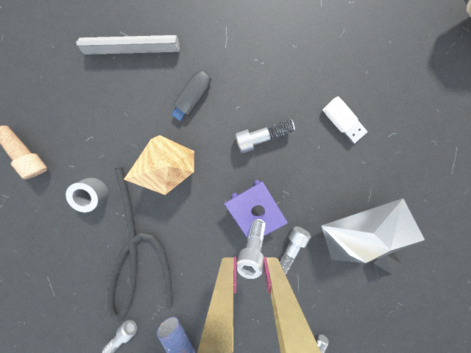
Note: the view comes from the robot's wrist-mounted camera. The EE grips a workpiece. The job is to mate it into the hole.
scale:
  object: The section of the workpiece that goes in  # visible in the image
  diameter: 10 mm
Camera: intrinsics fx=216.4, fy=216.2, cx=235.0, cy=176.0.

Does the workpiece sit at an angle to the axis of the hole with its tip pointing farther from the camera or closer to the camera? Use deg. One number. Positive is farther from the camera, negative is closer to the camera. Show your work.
Tip at (258, 223)
30 mm back along its center line: (251, 255)
If it were straight, that would be at (264, 247)
The difference has a component of 6.2 px farther from the camera
At about 1.42 px/mm, that's 6.2 / 1.42 = 4.4 mm
Its tail end leans asin(4.4 / 30) = 8° that way, so its tip points closer to the camera
Answer: -8
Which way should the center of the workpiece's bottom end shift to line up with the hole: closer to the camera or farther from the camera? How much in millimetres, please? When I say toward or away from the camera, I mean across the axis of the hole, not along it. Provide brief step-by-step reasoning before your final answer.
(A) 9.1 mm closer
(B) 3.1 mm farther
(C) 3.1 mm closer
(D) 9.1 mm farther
Tip at (258, 223), hole at (258, 211)
Gap along the axis ≈ 1.6 mm
Pushed straight in, it lands at (258, 222)
Its miss has a component of 11.2 px farther from the camera
Scale that way ≈ 1.23 px/mm
Offset = 11.2 / 1.23 = 9.1 mm
Answer: A
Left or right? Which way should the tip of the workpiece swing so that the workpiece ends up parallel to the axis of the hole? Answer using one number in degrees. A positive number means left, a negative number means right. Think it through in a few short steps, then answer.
Tip at (258, 223)
30 mm back along its center line: (251, 255)
If it were straight, that would be at (264, 247)
The difference has a component of 13.8 px left
At about 1.63 px/mm, that's 13.8 / 1.63 = 8.5 mm
Its tail end leans asin(8.5 / 30) = 16° that way, so its tip points right
Answer: 16
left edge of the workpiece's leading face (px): (252, 224)
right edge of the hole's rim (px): (264, 210)
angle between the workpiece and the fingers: 16 degrees
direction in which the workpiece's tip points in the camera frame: [0.24, -0.45, 0.86]
